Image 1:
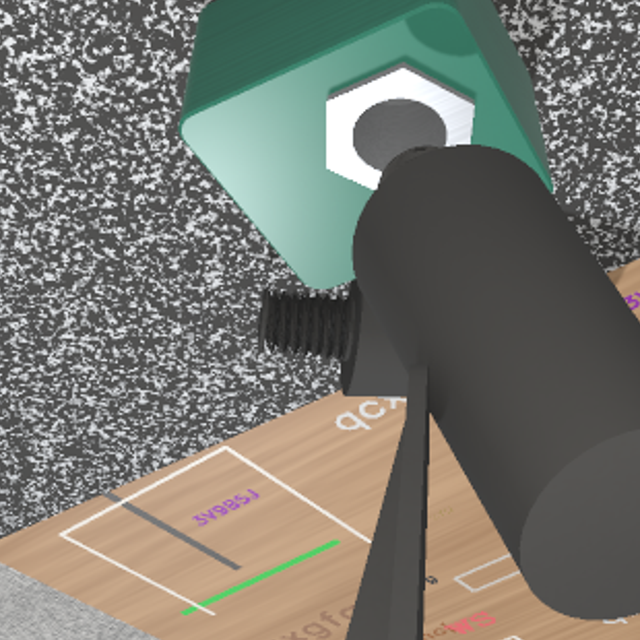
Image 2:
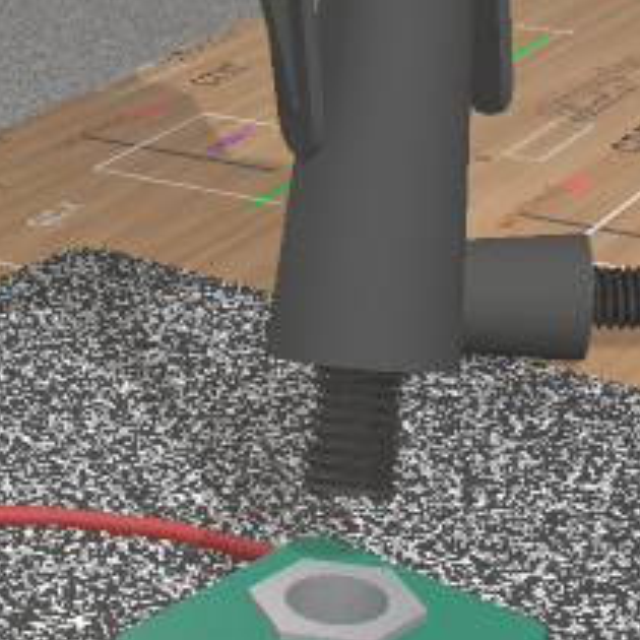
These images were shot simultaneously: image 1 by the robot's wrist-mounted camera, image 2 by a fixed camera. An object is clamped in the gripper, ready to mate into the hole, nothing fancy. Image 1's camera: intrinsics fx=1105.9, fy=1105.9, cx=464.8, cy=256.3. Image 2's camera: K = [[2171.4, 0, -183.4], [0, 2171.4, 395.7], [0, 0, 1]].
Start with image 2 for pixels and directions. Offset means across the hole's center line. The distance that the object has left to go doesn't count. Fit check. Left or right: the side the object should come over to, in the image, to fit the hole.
Left

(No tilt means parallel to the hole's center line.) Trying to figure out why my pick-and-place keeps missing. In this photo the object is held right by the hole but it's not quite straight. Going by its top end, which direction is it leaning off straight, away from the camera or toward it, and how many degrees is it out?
Away from the camera, 20°

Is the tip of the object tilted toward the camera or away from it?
toward

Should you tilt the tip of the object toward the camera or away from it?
away

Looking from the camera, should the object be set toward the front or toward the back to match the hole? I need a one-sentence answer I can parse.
It should be set toward the front.

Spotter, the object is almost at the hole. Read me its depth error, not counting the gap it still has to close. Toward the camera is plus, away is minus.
-4.2 mm

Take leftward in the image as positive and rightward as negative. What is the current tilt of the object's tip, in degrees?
3°

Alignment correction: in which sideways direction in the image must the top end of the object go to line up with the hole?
Left

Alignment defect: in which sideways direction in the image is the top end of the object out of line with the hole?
Right
